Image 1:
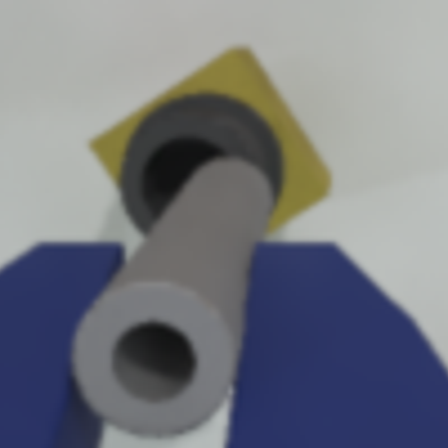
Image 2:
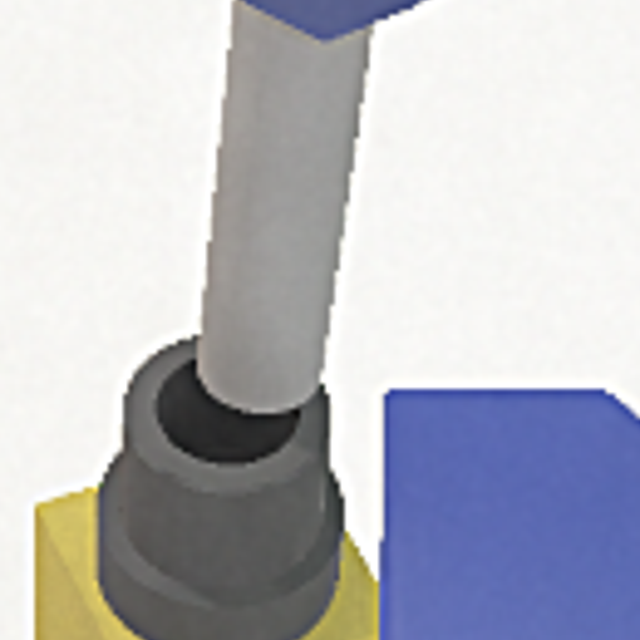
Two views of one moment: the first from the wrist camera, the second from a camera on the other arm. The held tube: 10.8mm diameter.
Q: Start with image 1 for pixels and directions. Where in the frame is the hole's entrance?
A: (189, 185)
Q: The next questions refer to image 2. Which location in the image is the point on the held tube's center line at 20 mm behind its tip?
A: (280, 198)
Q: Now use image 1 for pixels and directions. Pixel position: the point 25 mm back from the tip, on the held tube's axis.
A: (212, 236)
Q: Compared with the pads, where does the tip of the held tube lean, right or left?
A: left
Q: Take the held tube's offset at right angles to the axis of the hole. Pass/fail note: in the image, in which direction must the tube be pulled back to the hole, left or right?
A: Left
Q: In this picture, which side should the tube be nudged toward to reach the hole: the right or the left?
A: It should be nudged toward the left.
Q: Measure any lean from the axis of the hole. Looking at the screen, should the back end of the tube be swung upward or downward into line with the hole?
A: upward
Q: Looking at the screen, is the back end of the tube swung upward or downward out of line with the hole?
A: downward
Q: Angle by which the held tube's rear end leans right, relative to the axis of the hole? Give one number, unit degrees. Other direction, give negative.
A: 2
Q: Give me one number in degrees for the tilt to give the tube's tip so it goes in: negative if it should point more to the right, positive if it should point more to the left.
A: -2°
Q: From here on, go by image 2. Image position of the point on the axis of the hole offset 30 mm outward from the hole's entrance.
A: (244, 157)
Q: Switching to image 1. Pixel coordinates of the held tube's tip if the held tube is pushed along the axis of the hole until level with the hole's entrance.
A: (229, 201)
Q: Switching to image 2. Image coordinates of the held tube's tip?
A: (259, 365)
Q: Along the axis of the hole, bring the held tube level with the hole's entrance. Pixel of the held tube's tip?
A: (259, 367)
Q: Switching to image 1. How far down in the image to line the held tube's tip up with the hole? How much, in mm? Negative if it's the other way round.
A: -2
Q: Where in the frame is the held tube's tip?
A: (229, 201)
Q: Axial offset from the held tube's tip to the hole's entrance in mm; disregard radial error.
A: 0 mm
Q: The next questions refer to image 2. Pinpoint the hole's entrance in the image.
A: (228, 408)
